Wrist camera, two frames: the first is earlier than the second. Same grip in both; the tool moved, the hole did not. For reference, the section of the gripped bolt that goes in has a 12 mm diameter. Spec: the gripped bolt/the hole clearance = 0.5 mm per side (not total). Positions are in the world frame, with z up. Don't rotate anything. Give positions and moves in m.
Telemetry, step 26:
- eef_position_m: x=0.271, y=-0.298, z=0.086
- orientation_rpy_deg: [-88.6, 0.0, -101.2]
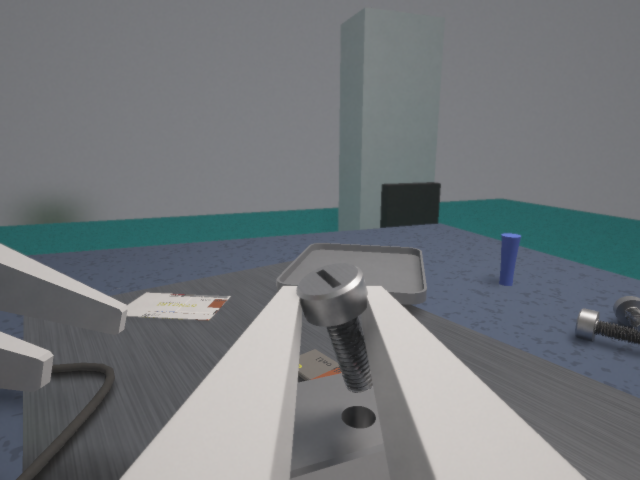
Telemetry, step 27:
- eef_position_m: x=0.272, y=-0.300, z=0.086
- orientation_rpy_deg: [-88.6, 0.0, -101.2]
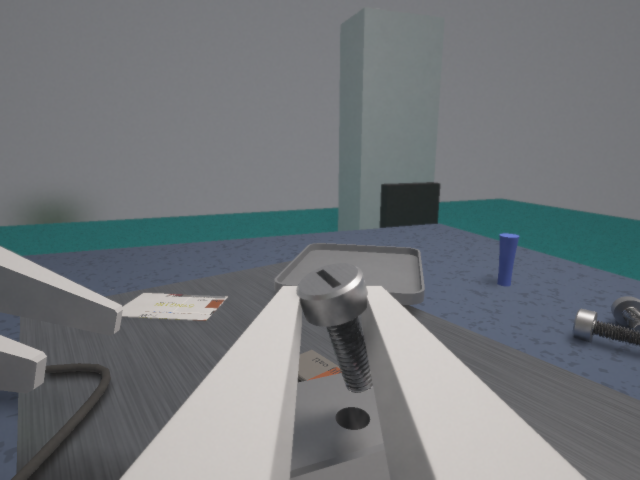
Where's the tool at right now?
x=0.272, y=-0.300, z=0.086
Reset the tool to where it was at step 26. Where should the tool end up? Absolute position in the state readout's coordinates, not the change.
x=0.271, y=-0.298, z=0.086
